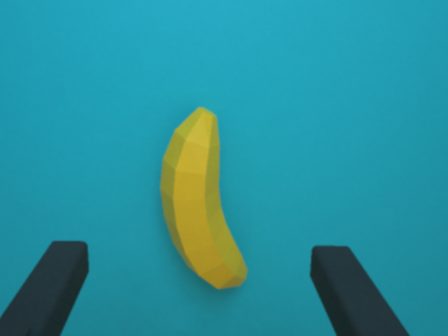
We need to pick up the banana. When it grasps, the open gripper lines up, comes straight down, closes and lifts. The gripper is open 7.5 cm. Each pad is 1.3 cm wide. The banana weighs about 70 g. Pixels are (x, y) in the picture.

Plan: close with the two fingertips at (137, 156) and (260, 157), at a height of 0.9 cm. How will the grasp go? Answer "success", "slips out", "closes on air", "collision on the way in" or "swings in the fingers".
success
